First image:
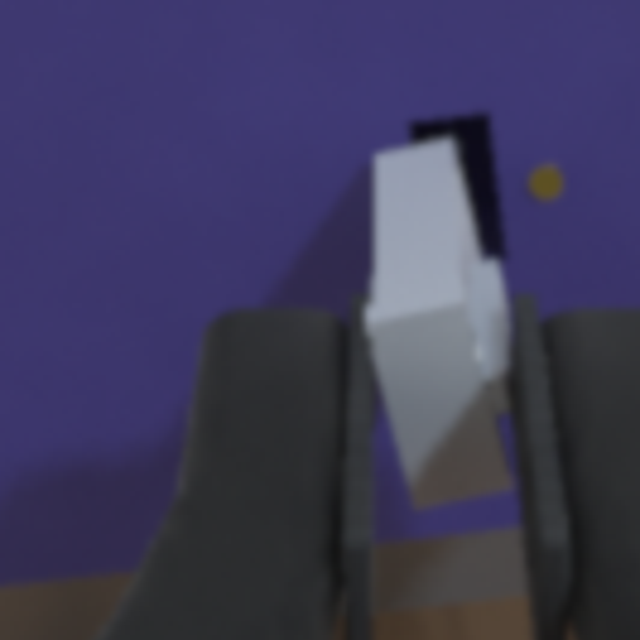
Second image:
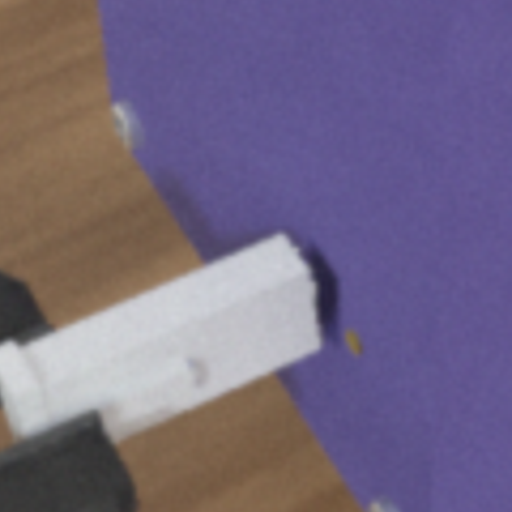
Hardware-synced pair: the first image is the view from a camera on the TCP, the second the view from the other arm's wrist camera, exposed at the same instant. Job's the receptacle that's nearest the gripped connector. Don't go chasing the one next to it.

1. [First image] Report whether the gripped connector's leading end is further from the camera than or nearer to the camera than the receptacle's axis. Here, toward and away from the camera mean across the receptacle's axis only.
Further

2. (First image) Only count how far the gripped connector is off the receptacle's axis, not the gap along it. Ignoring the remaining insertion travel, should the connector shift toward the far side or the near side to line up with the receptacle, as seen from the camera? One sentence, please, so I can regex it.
It should shift toward the near side.

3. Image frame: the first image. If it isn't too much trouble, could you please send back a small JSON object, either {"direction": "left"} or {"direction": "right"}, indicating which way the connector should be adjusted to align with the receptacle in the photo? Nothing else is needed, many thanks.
{"direction": "right"}

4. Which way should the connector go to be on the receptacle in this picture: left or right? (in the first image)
right

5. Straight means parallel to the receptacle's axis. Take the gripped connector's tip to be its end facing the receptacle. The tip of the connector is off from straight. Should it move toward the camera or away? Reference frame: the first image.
away

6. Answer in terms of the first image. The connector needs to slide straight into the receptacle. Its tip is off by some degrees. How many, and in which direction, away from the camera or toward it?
2 degrees, toward the camera.

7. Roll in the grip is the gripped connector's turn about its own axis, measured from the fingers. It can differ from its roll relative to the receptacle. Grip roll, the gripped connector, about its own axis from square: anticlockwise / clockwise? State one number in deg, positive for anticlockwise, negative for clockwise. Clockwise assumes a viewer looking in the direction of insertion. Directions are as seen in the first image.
13

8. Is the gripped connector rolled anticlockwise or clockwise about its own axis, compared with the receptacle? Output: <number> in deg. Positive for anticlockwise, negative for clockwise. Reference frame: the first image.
6

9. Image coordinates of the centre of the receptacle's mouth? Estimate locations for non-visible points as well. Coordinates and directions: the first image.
(457, 191)

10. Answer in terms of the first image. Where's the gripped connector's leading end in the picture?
(430, 214)

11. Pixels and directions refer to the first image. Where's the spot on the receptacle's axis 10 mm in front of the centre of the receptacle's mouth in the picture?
(462, 255)

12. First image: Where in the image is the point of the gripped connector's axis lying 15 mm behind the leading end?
(435, 326)

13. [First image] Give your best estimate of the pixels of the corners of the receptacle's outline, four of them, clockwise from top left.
(406, 122), (489, 112), (507, 260), (426, 270)

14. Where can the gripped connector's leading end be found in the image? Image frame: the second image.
(304, 290)

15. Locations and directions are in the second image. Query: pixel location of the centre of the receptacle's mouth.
(324, 294)

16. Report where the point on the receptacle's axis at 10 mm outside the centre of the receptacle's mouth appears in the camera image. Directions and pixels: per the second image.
(206, 344)

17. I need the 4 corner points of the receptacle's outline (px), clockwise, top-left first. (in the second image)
(308, 234), (338, 277), (339, 352), (310, 309)

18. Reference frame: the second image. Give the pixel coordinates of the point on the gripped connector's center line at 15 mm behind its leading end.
(127, 369)

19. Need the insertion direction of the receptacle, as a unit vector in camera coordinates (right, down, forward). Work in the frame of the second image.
[0.85, -0.36, 0.38]

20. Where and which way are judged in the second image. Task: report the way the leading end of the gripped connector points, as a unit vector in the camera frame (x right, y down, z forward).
[0.85, -0.39, 0.35]

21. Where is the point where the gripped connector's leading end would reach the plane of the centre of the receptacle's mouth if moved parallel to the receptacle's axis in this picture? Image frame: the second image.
(314, 286)

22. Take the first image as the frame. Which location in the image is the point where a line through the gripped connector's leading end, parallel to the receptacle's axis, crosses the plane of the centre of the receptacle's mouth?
(430, 209)
